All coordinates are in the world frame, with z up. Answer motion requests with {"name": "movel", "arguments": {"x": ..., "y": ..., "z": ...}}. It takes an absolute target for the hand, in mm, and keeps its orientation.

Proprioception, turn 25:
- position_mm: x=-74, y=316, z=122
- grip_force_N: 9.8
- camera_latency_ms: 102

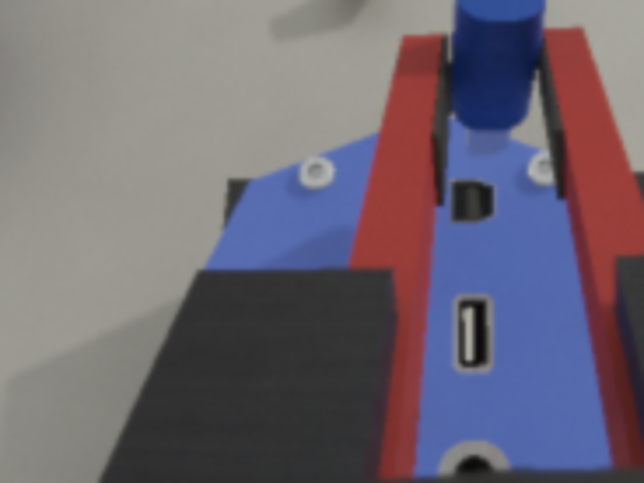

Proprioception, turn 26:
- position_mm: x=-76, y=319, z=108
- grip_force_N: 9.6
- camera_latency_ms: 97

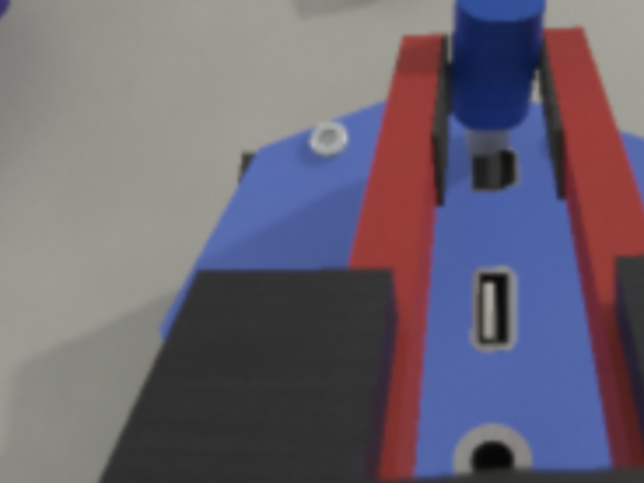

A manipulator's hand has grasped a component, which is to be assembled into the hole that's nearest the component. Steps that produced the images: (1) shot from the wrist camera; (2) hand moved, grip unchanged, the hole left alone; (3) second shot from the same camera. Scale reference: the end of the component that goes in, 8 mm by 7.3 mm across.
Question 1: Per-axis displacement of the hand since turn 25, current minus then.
x=-2, y=3, z=-14
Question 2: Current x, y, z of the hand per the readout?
x=-76, y=319, z=108
